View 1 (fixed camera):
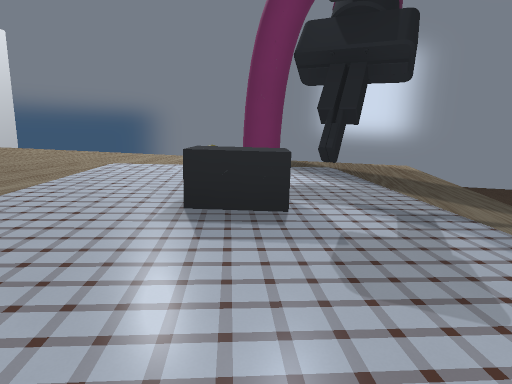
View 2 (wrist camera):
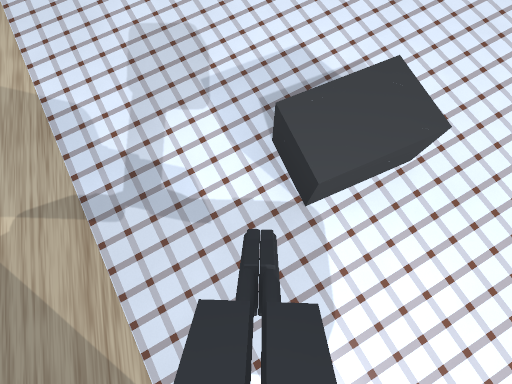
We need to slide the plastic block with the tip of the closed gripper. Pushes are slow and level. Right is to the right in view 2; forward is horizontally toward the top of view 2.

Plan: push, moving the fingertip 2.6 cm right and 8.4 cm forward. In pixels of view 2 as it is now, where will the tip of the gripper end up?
[306, 100]

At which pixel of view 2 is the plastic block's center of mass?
[350, 134]

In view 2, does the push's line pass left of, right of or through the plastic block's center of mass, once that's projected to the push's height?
Left of it

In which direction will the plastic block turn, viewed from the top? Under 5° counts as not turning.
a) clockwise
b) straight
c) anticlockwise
a

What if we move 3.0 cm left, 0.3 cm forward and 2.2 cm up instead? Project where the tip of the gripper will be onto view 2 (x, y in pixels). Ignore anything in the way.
[185, 237]
